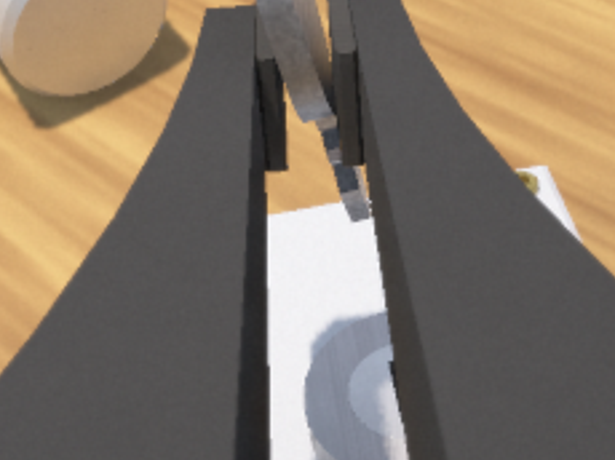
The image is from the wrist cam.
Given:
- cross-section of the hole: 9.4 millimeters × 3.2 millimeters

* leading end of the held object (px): [361, 214]
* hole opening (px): [406, 389]
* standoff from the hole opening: 21.1 mm
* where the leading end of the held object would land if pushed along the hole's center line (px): [380, 330]

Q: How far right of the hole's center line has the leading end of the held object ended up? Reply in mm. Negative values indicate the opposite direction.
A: -2.2

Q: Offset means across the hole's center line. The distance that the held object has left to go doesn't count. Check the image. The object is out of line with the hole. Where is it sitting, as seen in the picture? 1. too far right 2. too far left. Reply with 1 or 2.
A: 2

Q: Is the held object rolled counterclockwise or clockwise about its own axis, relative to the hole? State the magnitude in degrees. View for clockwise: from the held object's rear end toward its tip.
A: 3° clockwise

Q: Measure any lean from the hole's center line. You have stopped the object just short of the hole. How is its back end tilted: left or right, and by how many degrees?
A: Left, 8°

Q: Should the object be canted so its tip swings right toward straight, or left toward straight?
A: Left

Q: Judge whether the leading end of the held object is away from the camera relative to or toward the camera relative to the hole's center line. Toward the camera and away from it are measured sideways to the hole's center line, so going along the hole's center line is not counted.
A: away

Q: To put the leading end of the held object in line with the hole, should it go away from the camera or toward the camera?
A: toward

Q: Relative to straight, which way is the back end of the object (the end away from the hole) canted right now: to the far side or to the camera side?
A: Far side
